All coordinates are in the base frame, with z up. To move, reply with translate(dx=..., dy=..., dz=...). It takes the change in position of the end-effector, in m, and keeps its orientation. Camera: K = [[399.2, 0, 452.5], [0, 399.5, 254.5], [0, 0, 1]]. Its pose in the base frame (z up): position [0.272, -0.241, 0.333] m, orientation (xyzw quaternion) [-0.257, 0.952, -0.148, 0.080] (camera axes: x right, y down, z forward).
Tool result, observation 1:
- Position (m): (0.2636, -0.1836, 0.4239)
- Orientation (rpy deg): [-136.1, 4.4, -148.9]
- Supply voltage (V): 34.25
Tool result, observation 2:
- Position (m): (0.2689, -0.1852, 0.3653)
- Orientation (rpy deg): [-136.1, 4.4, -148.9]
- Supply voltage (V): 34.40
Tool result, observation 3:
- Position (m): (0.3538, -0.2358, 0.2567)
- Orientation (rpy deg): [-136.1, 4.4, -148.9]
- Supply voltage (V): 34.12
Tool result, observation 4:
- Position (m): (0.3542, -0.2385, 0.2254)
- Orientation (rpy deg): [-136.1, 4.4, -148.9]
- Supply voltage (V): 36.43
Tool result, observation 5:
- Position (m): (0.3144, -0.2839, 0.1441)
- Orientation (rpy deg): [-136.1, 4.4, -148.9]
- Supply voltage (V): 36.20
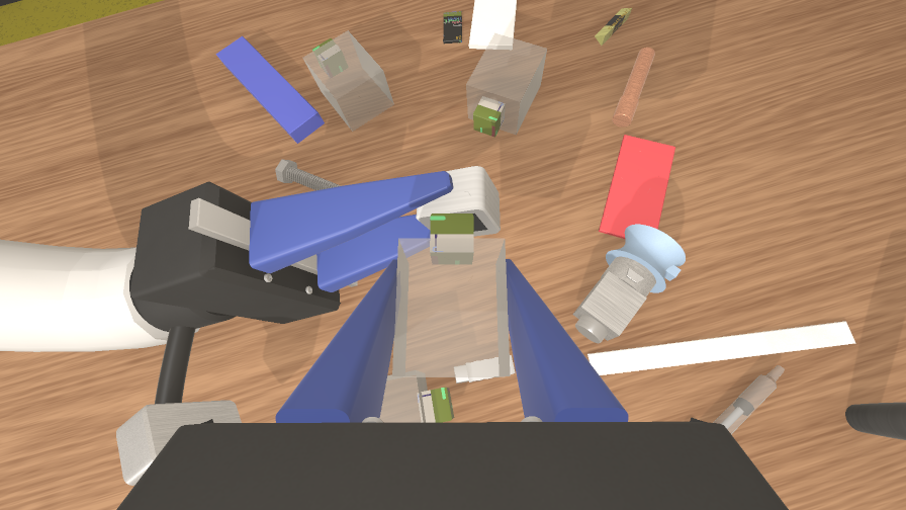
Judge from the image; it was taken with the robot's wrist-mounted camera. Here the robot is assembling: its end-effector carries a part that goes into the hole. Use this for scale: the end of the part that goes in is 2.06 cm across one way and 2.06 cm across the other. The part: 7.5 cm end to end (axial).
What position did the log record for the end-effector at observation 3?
(0.3538, -0.2358, 0.2567)
